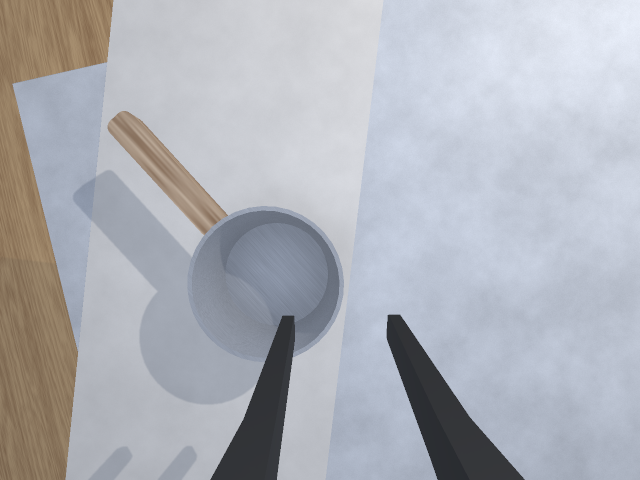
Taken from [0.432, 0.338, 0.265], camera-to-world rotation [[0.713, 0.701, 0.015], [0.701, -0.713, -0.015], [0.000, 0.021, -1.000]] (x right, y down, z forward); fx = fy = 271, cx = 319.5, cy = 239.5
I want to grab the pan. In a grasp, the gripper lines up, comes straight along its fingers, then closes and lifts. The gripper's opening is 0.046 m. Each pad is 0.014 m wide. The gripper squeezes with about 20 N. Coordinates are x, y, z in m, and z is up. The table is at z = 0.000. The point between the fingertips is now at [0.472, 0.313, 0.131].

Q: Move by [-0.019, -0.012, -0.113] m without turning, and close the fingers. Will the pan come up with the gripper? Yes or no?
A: No

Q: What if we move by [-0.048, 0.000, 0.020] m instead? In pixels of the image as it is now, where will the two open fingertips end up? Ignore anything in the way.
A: [208, 262] and [317, 261]

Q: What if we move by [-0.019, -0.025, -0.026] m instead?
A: [246, 318] and [323, 317]
